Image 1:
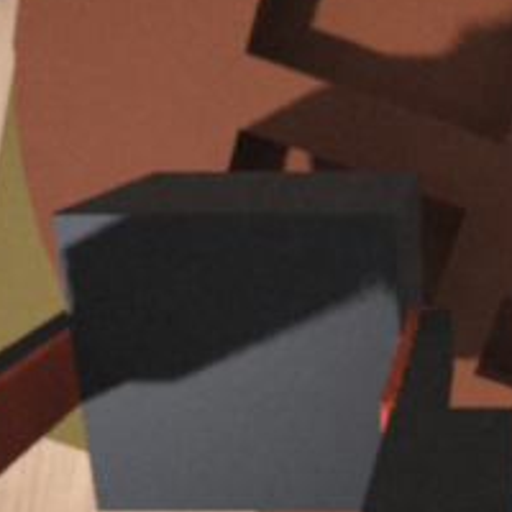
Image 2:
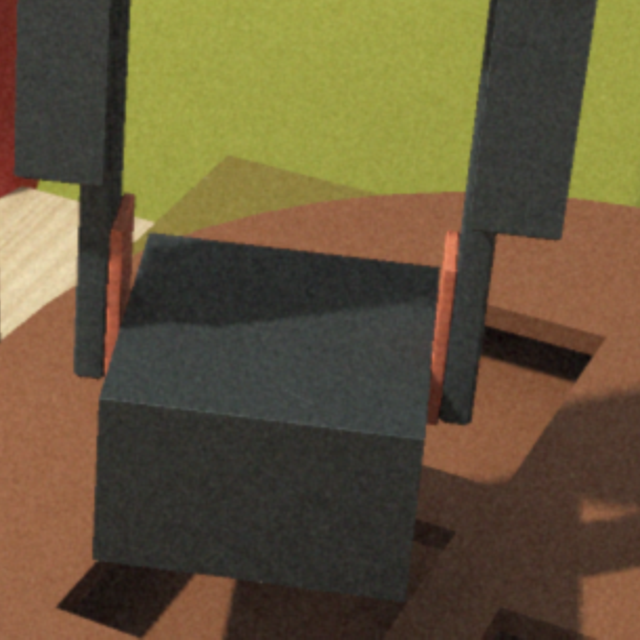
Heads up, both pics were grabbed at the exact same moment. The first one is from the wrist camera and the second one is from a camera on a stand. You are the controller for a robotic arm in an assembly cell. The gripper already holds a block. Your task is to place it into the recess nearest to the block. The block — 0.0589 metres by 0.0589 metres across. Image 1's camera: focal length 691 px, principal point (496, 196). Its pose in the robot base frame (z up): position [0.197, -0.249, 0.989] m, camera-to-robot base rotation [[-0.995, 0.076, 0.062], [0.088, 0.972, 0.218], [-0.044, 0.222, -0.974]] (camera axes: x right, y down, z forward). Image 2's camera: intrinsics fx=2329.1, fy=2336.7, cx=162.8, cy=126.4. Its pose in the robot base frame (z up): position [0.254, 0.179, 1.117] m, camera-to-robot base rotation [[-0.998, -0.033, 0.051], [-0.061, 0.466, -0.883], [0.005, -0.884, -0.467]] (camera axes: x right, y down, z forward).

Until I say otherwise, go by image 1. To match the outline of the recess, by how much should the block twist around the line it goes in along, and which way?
Clockwise, 20°.
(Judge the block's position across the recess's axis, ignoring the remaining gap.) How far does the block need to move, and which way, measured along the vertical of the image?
1.9 mm toward the bottom
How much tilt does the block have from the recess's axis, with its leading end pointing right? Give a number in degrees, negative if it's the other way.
-2
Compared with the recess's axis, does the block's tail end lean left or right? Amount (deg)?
right, 2°
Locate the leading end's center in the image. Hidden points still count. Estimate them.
(296, 295)
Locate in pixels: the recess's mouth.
(319, 276)
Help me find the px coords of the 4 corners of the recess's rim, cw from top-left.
(238, 128), (466, 209), (394, 411), (181, 338)
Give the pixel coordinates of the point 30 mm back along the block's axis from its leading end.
(251, 353)
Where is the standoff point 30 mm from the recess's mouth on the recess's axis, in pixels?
(279, 322)
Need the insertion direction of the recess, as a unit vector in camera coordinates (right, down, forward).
[0.04, -0.22, 0.97]
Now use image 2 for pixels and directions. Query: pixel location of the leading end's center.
(264, 486)
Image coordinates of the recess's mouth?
(260, 568)
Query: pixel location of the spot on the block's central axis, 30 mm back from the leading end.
(275, 359)
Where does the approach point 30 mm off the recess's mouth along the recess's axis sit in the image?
(264, 445)
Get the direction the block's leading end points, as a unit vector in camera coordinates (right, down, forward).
[-0.05, 0.88, 0.48]
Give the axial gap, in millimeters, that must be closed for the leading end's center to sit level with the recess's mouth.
19.0 mm
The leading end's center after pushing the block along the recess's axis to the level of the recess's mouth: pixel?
(262, 562)
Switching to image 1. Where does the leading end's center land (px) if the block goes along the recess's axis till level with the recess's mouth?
(320, 269)
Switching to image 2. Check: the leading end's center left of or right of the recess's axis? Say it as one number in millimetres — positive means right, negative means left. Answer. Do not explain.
0.4
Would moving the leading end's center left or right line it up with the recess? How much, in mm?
left, 0.4 mm
